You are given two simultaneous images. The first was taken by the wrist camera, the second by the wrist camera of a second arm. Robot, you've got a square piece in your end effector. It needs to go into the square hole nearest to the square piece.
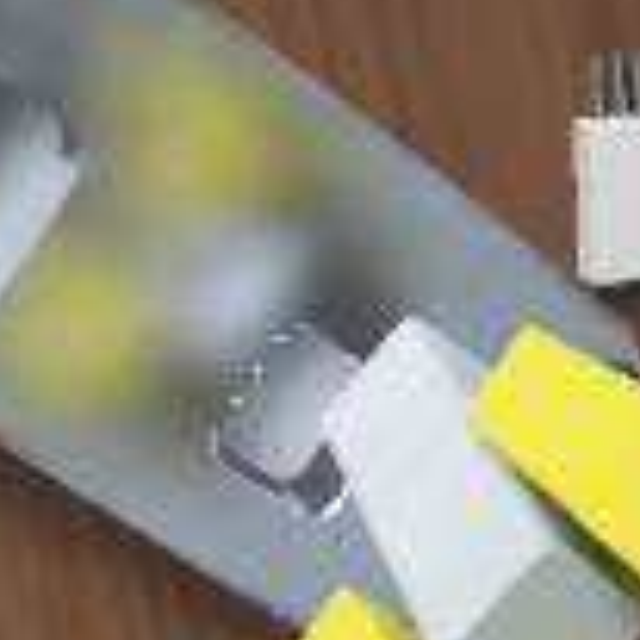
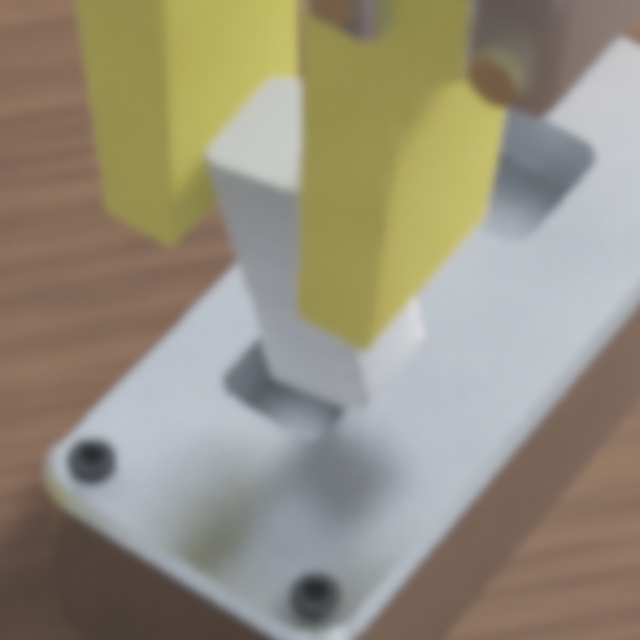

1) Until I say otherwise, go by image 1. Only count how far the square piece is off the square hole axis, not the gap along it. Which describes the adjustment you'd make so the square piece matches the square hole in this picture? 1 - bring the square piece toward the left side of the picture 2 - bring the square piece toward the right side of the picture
1

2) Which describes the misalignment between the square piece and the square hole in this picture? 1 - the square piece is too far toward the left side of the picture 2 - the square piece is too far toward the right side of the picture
2

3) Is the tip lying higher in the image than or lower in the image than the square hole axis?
Higher

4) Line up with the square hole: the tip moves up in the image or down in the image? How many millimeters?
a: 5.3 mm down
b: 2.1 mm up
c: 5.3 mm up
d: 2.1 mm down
a

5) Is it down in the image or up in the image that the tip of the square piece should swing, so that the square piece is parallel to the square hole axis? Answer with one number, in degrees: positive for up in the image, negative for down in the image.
-12

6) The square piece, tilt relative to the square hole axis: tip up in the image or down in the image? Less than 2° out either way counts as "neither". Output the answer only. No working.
Up

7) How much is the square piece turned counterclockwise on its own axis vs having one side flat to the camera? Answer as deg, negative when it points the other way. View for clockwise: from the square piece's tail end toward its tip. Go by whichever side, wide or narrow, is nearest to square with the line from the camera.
21

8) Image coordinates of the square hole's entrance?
[308, 425]

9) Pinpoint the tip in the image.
[413, 405]

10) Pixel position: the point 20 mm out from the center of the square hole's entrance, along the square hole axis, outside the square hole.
[390, 512]

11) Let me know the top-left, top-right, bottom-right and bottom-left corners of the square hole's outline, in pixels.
[295, 319], [410, 401], [319, 526], [203, 449]

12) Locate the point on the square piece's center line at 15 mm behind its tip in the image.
[474, 510]

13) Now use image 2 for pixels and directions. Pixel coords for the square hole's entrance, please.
[299, 374]

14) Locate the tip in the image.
[347, 354]

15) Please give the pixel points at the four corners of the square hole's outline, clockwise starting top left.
[285, 307], [385, 364], [313, 444], [212, 384]

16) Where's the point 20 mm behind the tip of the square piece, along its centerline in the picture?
[310, 216]

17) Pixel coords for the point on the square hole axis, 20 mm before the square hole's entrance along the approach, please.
[301, 248]

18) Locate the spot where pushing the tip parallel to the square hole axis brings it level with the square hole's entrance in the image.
[344, 415]

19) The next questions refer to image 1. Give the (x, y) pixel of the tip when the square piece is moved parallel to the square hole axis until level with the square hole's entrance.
[370, 367]
